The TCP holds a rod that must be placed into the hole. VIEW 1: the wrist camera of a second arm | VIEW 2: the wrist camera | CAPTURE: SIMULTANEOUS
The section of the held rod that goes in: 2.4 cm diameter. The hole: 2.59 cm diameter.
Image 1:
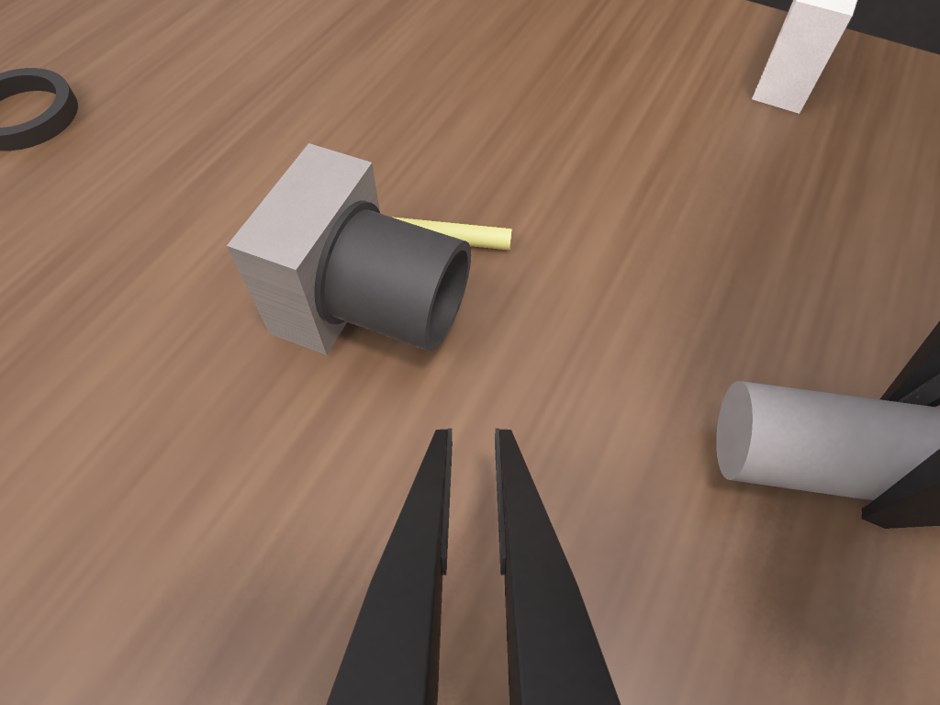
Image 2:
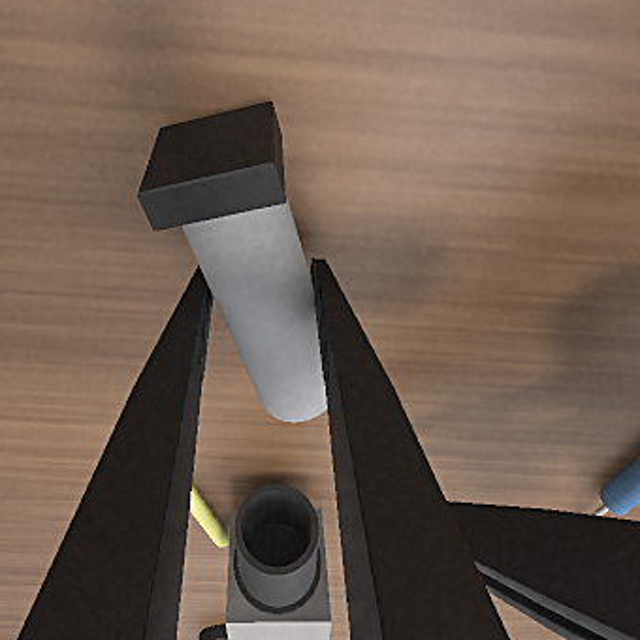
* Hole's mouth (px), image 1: (449, 297)
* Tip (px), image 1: (733, 429)
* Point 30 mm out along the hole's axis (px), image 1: (556, 333)
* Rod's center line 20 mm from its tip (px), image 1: (817, 441)
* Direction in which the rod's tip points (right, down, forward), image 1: [-0.99, -0.13, 0.07]
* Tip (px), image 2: (298, 383)
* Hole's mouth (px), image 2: (276, 526)
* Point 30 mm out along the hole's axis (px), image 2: (276, 484)
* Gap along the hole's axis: 78 mm
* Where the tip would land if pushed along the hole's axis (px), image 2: (295, 512)
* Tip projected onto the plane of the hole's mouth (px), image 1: (439, 326)
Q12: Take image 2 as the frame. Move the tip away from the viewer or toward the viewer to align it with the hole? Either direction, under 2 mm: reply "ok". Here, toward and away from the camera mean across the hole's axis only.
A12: Toward
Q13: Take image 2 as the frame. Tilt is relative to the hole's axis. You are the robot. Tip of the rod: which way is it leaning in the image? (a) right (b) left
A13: a
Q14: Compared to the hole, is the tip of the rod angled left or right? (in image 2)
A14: Right.
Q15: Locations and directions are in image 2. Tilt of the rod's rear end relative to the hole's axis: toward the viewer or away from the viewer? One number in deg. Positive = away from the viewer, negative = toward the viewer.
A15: -1
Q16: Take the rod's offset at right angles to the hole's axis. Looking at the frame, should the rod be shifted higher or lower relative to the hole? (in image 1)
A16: Higher
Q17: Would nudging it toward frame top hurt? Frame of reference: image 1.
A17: No
